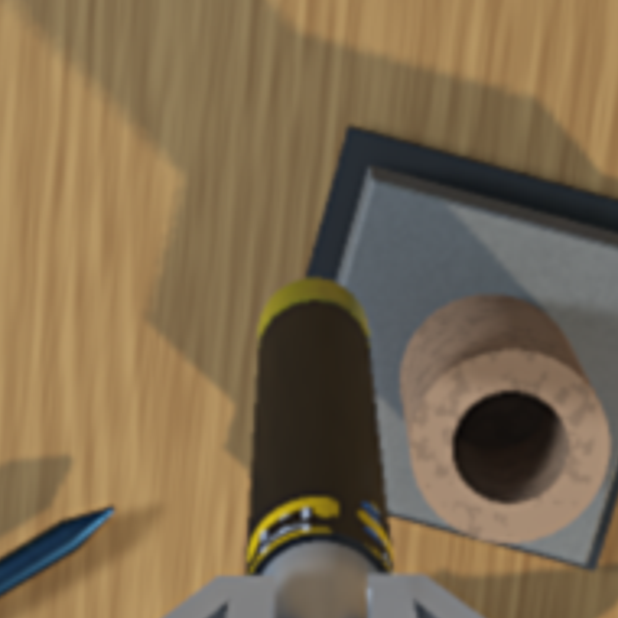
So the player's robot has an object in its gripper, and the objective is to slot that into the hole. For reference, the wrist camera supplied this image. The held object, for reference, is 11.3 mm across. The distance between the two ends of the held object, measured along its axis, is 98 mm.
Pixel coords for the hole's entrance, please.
[510, 447]
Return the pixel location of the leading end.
[313, 328]
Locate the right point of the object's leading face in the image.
[358, 328]
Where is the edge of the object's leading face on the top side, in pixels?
[313, 285]
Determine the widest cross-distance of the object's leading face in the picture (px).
89 px
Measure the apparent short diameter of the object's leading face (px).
86 px
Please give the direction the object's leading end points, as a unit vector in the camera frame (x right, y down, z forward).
[0.00, -0.26, 0.97]
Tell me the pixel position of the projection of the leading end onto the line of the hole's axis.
[518, 474]
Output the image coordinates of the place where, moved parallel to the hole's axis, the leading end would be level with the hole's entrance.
[313, 307]
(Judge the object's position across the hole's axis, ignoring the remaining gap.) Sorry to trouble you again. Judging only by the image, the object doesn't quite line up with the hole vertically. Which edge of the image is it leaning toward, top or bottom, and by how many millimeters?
Top, 15.5 mm
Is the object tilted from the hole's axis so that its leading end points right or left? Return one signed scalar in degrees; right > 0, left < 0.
0
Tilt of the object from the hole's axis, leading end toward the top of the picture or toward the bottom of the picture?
Up
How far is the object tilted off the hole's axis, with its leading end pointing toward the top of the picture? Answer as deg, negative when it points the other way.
+4
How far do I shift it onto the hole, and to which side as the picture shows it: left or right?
21.4 mm to the right
